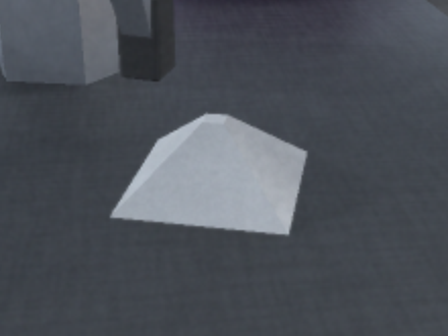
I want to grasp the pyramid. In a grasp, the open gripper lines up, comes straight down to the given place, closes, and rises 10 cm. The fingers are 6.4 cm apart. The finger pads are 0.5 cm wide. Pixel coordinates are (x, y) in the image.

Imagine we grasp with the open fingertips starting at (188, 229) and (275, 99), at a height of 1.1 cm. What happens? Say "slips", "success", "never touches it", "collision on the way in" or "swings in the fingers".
slips
